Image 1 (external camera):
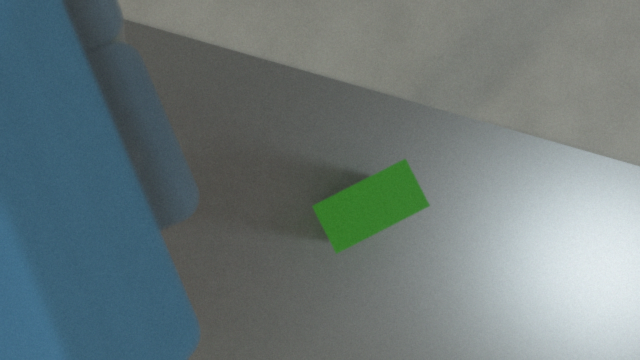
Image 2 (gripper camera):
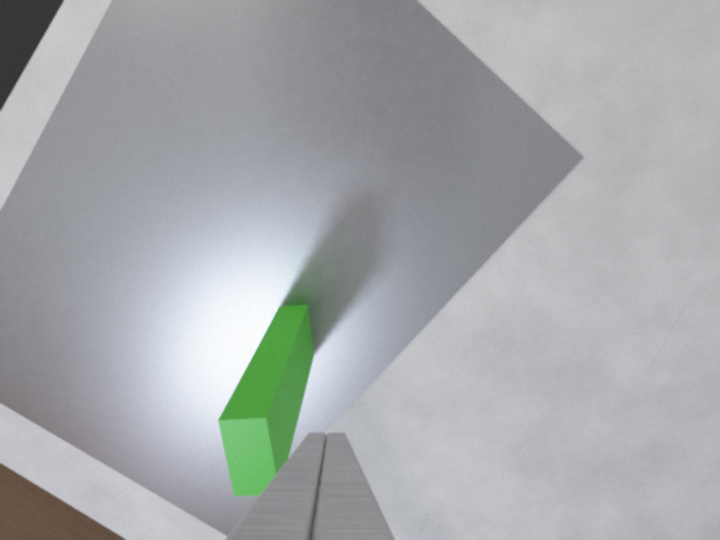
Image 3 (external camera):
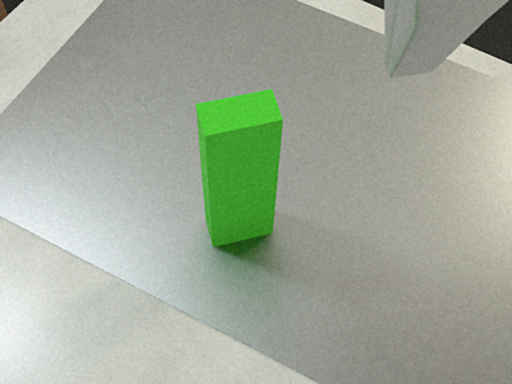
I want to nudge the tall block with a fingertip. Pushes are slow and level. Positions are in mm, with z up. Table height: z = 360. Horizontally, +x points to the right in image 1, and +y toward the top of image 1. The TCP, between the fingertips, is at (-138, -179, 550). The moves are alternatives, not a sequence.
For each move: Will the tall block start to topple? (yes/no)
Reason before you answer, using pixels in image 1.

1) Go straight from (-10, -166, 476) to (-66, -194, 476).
Center of mass: (361, 207)
Path: (511, 134) to (368, 207)
The push is 116 mm up, and the edge of the base is 20 mm past the center of mass.
Tipping takes table friction over about 0.2, and most tables have more.
Answer: yes

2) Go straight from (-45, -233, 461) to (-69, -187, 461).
Center of mass: (361, 207)
Path: (418, 304) to (360, 190)
The push is 101 mm up, and the edge of the base is 10 mm past the center of mass.
Tipping takes table friction over about 0.1, and most tables have more.
Answer: yes
